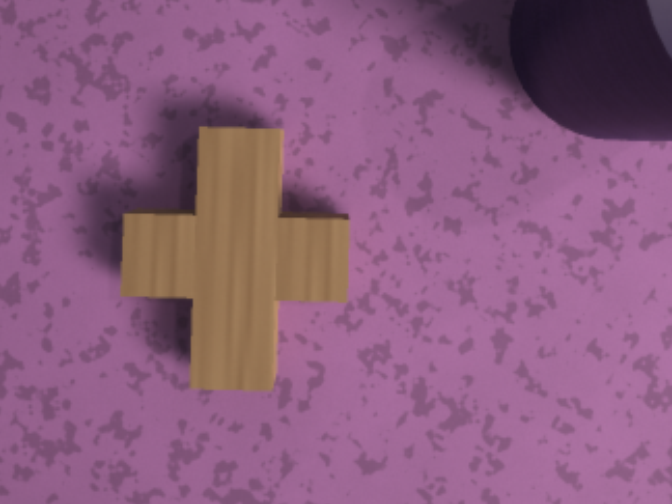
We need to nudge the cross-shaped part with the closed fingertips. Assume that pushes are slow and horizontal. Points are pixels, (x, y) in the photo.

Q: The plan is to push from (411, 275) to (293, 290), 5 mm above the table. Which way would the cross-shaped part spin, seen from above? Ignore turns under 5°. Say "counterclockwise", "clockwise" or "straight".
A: clockwise
